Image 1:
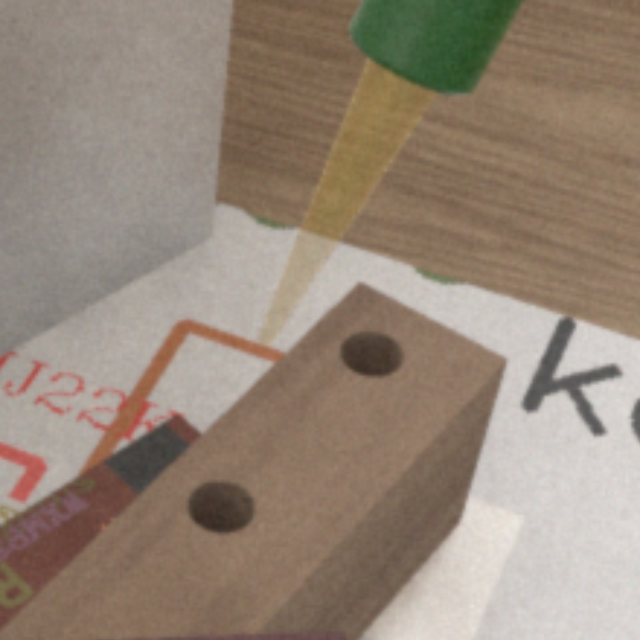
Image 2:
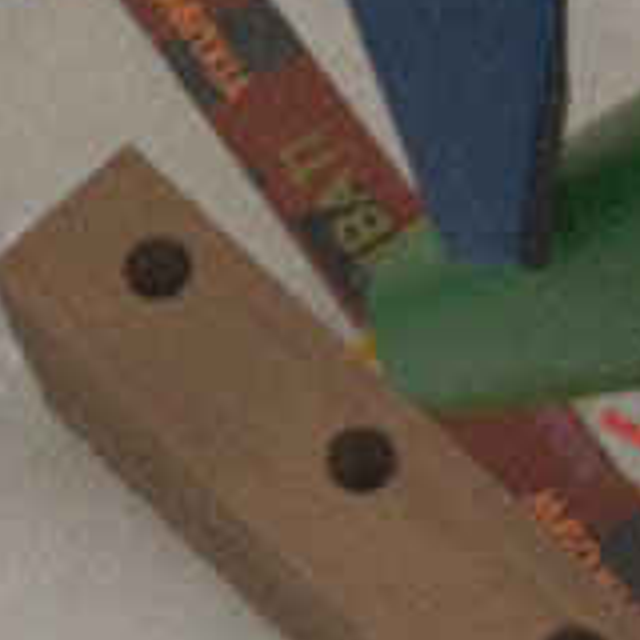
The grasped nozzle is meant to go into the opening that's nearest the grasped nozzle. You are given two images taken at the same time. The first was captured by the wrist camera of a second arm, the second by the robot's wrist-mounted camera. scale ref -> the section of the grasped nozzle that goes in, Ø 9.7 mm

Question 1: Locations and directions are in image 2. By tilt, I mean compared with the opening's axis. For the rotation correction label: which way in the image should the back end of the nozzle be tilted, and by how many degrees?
Left, 13°
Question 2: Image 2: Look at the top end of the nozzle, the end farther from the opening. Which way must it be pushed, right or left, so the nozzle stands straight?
Left
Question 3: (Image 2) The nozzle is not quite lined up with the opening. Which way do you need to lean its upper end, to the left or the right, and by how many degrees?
To the left, 13°
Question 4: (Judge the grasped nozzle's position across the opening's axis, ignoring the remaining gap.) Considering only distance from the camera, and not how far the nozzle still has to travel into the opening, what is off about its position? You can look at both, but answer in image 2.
It is too close to the camera
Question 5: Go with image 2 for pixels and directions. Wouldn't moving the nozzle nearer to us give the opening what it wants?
No
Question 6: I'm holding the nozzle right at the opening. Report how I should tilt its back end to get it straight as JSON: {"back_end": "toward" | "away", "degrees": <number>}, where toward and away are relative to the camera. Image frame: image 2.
{"back_end": "away", "degrees": 26}
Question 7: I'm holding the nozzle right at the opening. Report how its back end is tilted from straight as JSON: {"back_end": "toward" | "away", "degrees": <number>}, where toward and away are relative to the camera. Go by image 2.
{"back_end": "toward", "degrees": 26}
